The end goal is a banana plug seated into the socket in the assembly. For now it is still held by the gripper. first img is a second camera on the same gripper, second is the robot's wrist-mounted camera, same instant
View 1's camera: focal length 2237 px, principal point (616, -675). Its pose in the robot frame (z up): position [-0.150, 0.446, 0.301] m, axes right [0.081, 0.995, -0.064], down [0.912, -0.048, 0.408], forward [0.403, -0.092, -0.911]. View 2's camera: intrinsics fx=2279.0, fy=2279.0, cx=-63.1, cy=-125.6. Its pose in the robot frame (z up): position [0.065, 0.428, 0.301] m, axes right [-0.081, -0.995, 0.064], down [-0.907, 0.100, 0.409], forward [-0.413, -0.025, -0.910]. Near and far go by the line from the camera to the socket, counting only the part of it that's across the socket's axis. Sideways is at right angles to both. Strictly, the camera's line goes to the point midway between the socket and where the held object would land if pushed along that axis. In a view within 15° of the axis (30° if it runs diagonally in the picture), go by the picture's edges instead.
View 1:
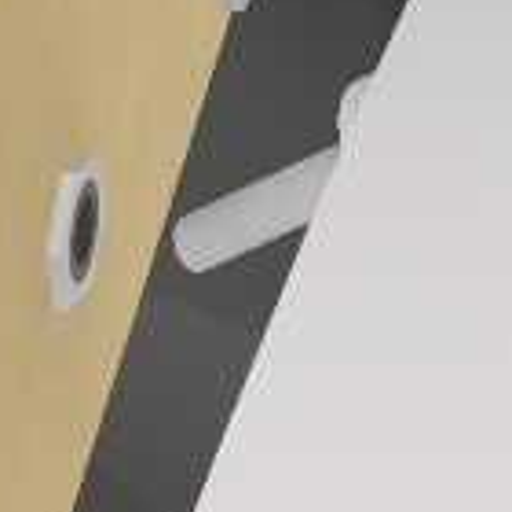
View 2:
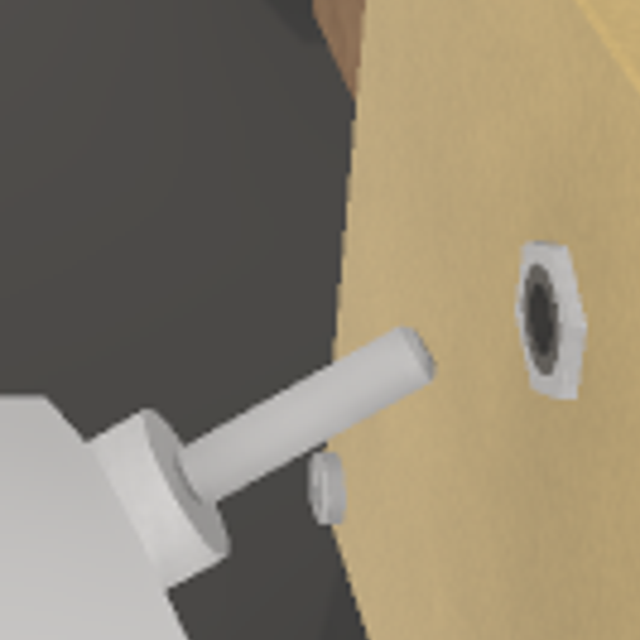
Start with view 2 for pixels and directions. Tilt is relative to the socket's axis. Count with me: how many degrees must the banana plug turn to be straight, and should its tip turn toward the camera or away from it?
21.0 degrees, away from the camera.
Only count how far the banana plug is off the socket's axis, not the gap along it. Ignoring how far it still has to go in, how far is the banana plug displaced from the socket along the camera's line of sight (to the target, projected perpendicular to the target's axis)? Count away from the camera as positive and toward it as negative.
-1.0 mm
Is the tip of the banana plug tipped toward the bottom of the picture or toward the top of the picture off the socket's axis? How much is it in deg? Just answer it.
up, 26.4 degrees
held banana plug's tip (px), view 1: (185, 247)
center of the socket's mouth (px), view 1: (84, 230)
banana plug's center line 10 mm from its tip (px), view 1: (294, 196)
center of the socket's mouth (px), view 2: (541, 319)
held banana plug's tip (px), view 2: (424, 348)
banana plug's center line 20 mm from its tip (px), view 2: (160, 496)
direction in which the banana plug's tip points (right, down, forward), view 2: [0.83, -0.52, -0.17]
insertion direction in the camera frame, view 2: [1.00, -0.02, 0.06]
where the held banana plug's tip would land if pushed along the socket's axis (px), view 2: (548, 344)
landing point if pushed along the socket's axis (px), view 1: (76, 241)
